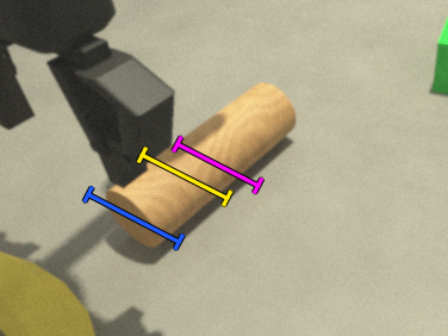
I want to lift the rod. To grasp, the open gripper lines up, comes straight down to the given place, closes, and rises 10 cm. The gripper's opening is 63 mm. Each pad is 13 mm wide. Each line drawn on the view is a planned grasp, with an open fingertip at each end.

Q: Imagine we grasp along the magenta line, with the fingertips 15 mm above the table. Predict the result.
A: It's held firmly, and lifts cleanly.
